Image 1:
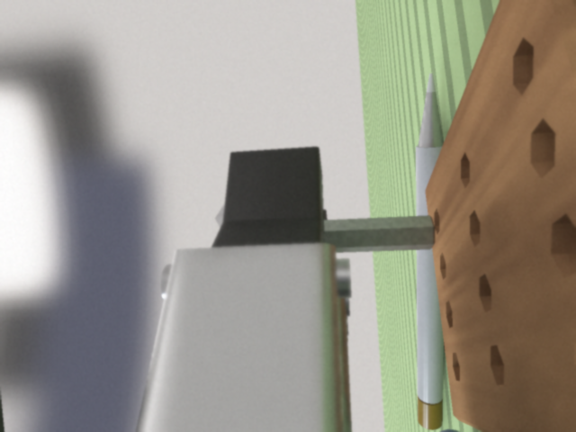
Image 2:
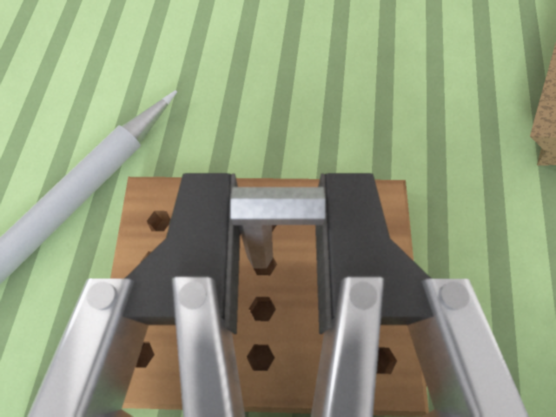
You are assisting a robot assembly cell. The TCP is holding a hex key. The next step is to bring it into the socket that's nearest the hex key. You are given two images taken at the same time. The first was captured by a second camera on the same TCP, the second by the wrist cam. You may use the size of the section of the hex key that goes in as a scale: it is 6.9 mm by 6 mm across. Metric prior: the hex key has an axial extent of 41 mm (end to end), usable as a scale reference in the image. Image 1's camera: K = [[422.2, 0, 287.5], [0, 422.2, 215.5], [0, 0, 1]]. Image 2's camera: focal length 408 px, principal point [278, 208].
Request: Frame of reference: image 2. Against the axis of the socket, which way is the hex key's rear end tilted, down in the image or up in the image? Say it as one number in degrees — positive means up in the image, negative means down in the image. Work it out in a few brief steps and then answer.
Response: Tip at [260, 257]
30 mm back along its center line: [254, 219]
If it were straight, that would be at [250, 219]
The difference has a component of 0.0 px up in the image
At about 4.74 px/mm, that's 0.0 / 4.74 = 0.0 mm
Its rear end leans asin(0.0 / 30) = 0° that way
Answer: 0
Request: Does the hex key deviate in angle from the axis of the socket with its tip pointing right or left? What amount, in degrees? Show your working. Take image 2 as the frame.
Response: Tip at [260, 257]
30 mm back along its center line: [254, 219]
If it were straight, that would be at [250, 219]
The difference has a component of 3.3 px right
At about 5.03 px/mm, that's 3.3 / 5.03 = 0.7 mm
Its rear end leans asin(0.7 / 30) = 1° that way, so its tip points left
Answer: 1° left
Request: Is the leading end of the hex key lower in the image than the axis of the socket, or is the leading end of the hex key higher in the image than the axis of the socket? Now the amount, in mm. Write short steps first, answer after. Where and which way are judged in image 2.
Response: Tip at [260, 257], socket at [264, 264]
Gap along the axis ≈ 7.9 mm
Pushed straight in, it lands at [261, 264]
Its miss has a component of 0.5 px down in the image
Scale that way ≈ 3.44 px/mm
Offset = 0.5 / 3.44 = 0.1 mm
Answer: 0.1 mm lower
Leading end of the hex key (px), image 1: [432, 232]
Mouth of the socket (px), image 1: [474, 228]
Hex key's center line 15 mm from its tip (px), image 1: [355, 235]
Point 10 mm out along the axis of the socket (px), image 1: [421, 231]
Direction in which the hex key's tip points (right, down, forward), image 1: [0.99, -0.05, -0.12]
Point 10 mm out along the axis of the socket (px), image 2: [262, 255]
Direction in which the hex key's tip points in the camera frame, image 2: [0.00, 0.37, 0.93]
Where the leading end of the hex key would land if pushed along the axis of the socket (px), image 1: [473, 230]
